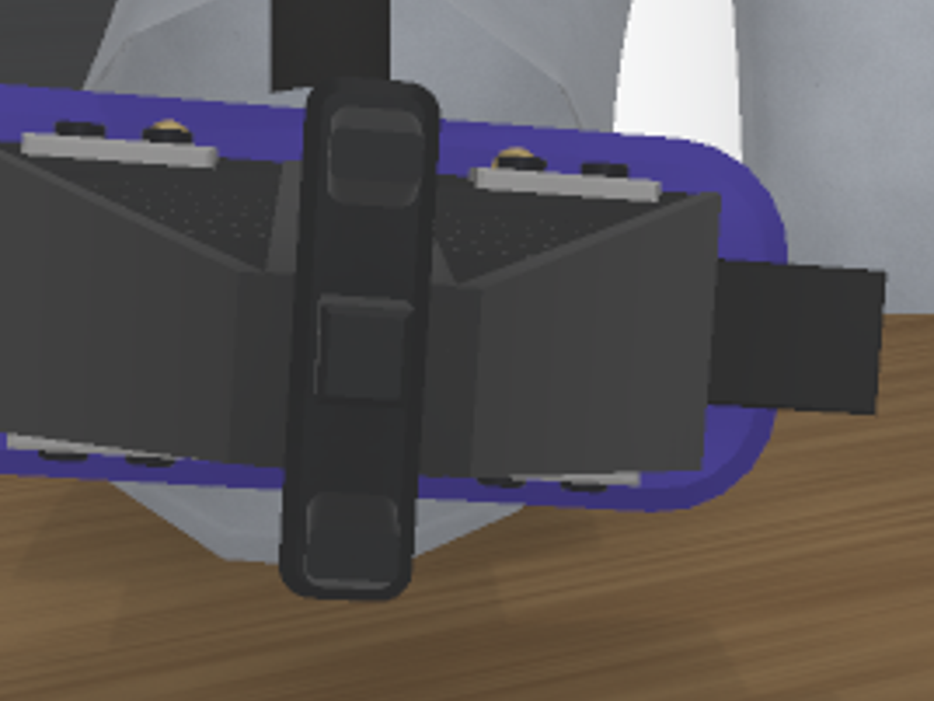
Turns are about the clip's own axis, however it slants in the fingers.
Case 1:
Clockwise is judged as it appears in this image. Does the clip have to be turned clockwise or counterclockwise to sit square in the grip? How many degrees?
0 deg
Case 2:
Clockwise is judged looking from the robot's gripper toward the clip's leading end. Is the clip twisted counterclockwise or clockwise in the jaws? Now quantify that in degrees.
0 deg
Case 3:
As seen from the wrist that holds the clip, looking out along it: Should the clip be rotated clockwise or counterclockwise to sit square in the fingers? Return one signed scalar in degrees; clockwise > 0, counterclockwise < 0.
0
